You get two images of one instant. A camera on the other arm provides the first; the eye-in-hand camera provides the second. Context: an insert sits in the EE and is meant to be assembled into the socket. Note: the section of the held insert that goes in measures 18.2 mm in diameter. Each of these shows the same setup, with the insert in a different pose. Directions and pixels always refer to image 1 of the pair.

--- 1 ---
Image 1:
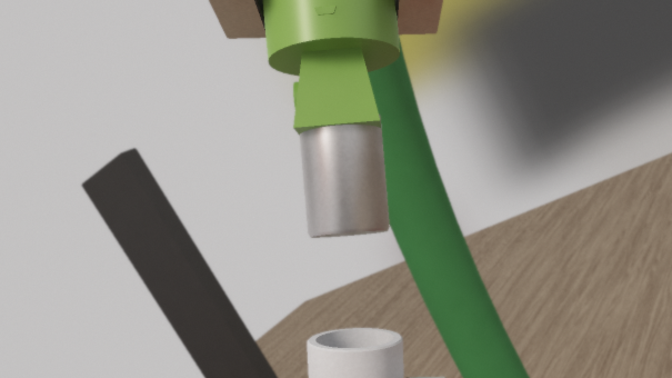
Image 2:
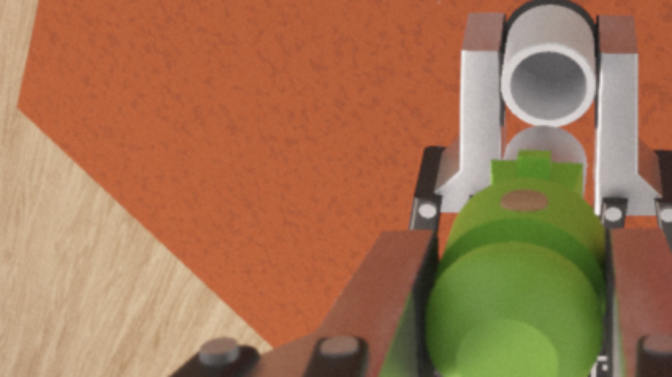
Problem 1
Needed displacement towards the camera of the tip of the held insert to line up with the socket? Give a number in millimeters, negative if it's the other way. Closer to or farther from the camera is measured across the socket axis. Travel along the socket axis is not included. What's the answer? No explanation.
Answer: -5.8

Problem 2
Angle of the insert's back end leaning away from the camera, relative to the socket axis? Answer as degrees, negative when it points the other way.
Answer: 7

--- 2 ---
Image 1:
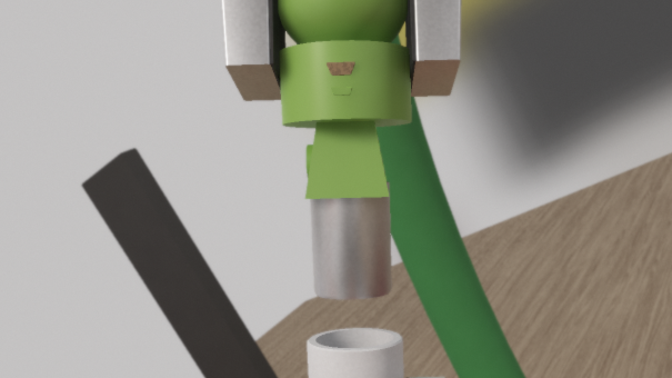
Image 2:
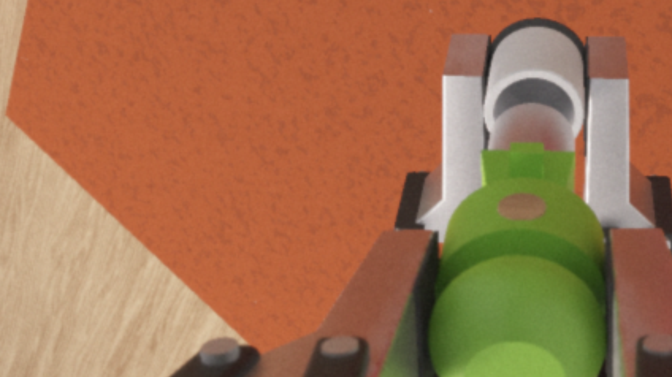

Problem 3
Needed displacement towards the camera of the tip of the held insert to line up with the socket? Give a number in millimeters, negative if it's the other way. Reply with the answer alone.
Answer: 0.0

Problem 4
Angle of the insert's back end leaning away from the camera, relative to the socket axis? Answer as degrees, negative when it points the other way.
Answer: 0

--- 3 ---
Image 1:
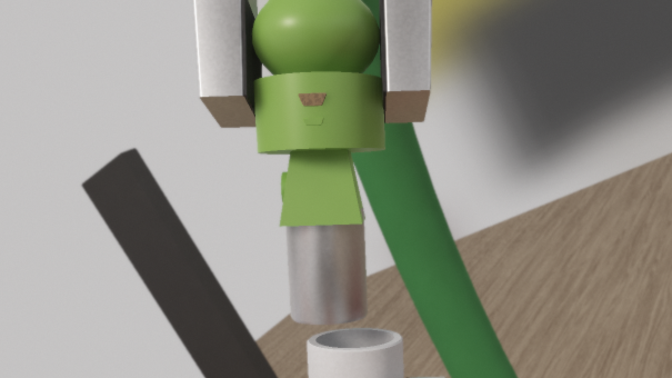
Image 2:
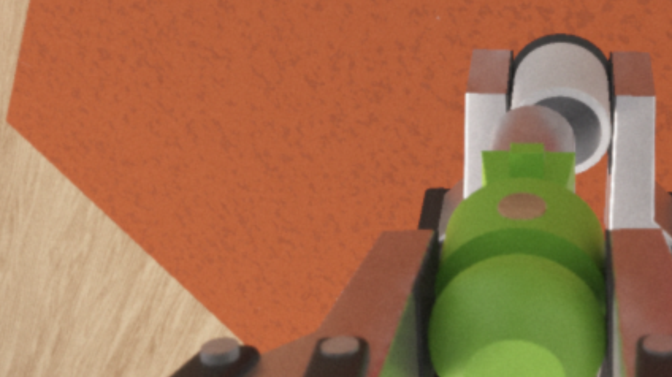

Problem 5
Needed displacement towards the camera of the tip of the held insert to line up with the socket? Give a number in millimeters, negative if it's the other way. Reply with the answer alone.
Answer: 1.5

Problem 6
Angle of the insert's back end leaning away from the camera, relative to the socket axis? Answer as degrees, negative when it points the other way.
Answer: 1

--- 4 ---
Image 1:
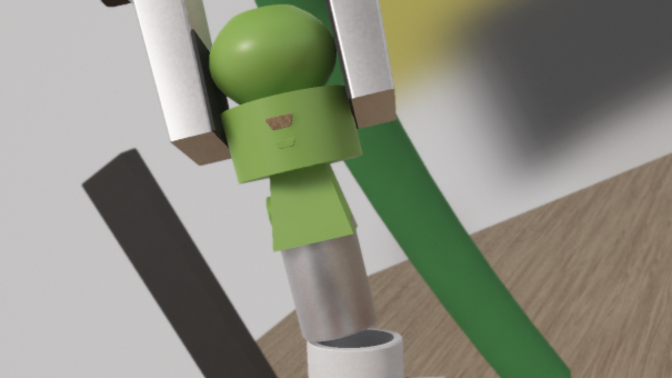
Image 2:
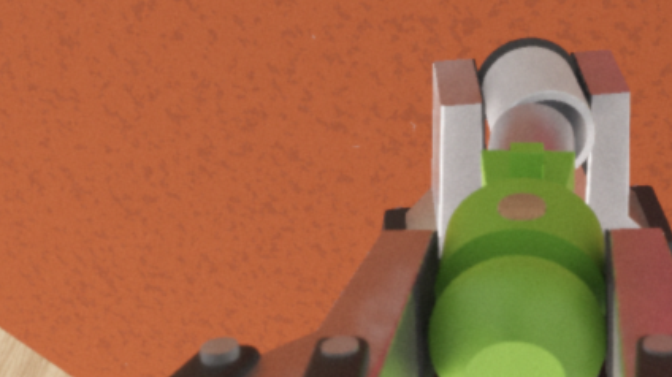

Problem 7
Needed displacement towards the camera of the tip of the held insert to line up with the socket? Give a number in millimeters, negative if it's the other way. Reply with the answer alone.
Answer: 1.3

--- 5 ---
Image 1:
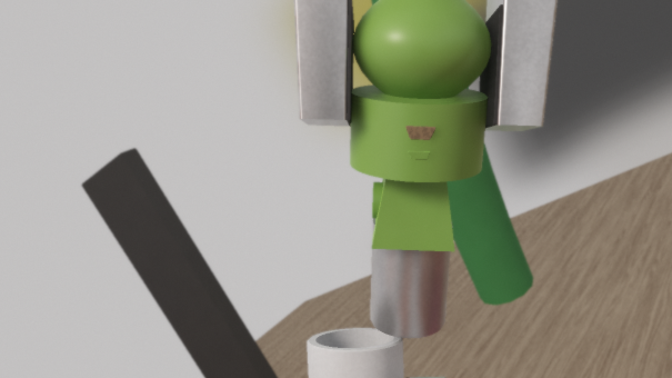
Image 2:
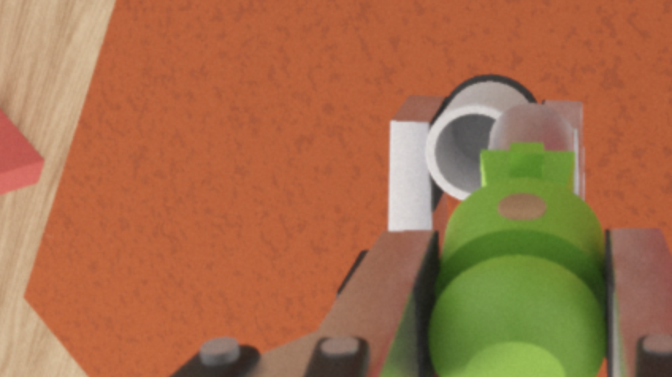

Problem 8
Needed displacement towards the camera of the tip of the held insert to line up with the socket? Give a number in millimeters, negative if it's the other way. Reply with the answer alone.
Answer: 4.6

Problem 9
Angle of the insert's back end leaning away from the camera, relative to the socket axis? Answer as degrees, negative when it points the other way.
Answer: -15

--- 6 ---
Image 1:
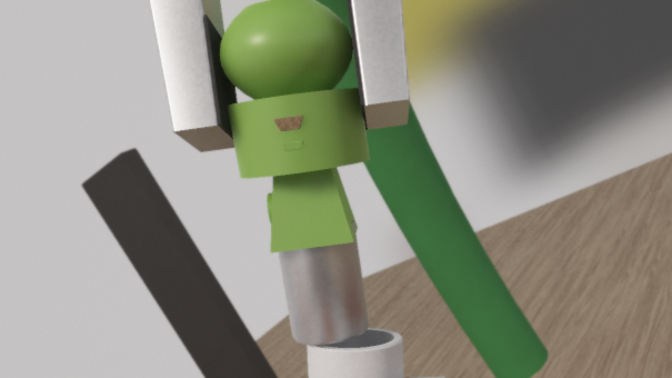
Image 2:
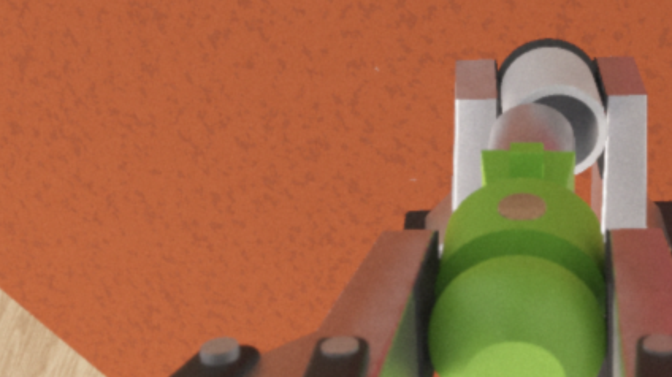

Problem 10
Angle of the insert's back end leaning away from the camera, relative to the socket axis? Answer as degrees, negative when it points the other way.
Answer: -4
